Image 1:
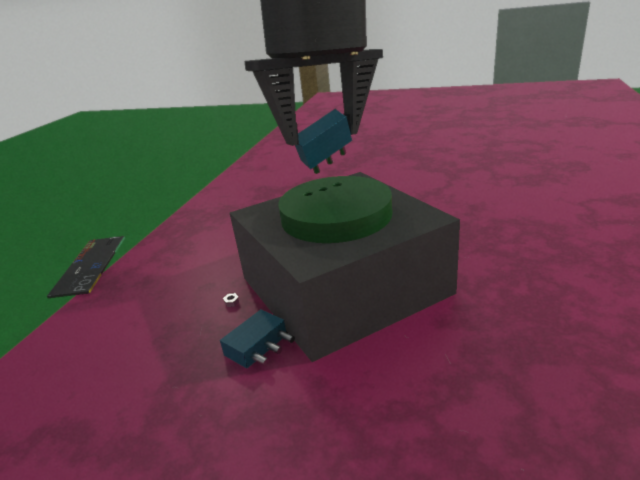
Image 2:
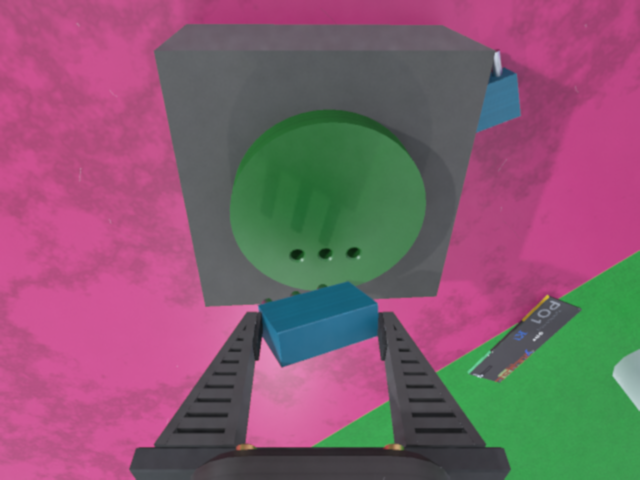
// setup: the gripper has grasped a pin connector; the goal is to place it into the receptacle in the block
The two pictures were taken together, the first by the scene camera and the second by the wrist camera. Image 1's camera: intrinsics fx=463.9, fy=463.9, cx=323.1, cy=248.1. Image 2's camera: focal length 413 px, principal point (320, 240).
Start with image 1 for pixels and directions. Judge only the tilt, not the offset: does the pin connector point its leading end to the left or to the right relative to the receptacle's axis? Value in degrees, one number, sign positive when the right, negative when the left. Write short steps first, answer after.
Leading end at (330, 162)
30 mm back along its center line: (320, 131)
If it were straight, that would be at (326, 121)
The difference has a component of 6.9 px to the left
At about 1.45 px/mm, that's 6.9 / 1.45 = 4.8 mm
Its tail end leans asin(4.8 / 30) = 9° that way, so its leading end points to the right
Answer: 9
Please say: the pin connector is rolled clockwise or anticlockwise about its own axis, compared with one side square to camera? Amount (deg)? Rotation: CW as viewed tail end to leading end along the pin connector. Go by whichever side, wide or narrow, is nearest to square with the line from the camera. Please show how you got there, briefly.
Across its leading end, its midline runs from (314, 173) to (345, 151)
Square to the camera, that would run from (311, 168) to (348, 156)
So it's rolled about 23° anticlockwise
Answer: 23° anticlockwise
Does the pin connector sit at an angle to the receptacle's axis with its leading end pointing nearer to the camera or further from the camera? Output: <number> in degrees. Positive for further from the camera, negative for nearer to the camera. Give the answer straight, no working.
25
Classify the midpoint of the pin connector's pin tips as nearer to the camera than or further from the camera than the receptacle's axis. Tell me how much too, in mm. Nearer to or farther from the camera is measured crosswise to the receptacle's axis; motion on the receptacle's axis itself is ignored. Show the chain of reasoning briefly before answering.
Image 1: leading end at (330, 162), receptacle at (322, 189)
Image 2: leading end at (295, 296), receptacle at (325, 254)
Let g be the gap along the axis, d the offset away from image 1's camera, and s the offset to the right in image 1
s ≈ 7.4 mm
In image 1 it looks 18.7 mm out along the axis: 0.92 g + 0.38 d = 18.7
In image 2 it looks -14.8 mm across the axis (right is positive): -0.58 d - 0.81 s = -14.8
Solving: g = 14.1 mm, d = 15.2 mm
Answer: 15.2 mm further
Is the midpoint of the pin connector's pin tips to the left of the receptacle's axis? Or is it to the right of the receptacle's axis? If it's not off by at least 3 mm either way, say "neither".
Right
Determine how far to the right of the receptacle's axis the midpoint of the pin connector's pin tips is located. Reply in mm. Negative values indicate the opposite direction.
7.4
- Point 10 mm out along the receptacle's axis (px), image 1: (321, 176)
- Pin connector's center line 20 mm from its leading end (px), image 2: (314, 316)
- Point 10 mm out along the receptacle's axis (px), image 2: (328, 269)
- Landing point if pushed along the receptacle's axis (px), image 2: (294, 274)
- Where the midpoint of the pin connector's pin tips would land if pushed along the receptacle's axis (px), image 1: (332, 180)
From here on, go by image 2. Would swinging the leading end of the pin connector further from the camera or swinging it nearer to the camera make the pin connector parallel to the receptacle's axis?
Nearer
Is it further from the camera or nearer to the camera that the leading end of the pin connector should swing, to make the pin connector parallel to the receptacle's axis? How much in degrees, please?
17° nearer
